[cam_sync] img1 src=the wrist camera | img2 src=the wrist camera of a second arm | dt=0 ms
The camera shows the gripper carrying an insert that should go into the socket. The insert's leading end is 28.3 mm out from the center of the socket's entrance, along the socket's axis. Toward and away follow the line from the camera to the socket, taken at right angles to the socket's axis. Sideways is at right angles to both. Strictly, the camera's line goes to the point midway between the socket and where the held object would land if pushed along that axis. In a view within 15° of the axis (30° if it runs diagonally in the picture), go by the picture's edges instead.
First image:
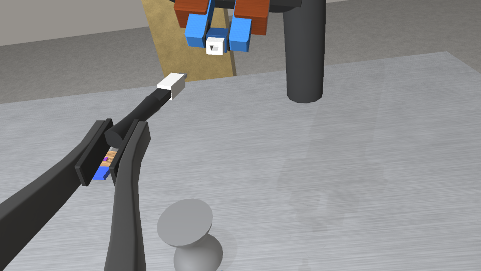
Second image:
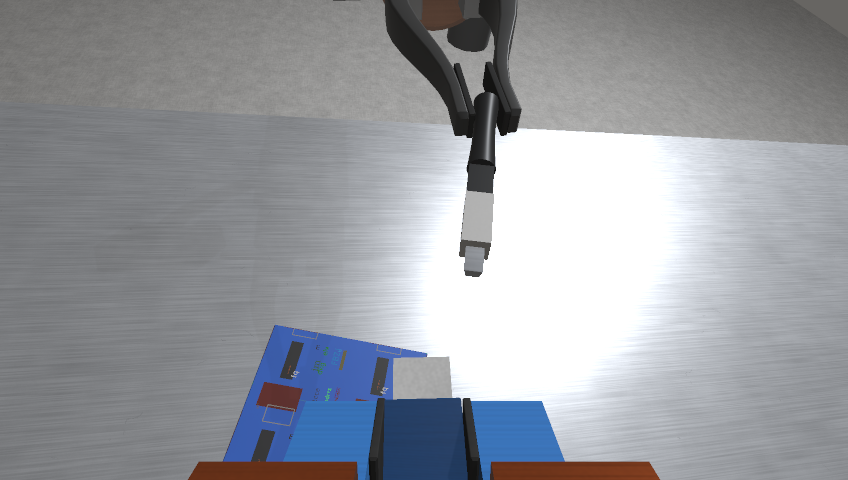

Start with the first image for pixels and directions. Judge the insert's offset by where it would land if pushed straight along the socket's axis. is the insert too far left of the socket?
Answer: yes
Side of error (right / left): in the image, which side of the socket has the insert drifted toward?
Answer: Left
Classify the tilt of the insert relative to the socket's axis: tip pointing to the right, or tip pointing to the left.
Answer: right
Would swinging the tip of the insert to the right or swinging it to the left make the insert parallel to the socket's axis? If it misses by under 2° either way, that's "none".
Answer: left
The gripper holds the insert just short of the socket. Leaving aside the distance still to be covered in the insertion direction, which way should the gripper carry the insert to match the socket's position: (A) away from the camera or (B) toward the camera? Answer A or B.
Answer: B
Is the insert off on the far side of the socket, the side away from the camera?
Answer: Yes
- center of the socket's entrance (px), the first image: (214, 48)
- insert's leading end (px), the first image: (183, 75)
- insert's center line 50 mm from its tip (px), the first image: (141, 113)
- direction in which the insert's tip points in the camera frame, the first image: [0.26, -0.54, 0.80]
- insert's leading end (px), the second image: (472, 274)
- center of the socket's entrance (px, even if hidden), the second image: (421, 366)
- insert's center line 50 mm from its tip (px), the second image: (483, 145)
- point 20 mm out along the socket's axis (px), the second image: (418, 285)
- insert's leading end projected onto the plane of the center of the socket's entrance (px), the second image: (485, 378)
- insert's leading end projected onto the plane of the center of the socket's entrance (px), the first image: (193, 57)
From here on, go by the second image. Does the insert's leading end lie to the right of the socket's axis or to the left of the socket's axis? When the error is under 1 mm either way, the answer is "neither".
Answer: right
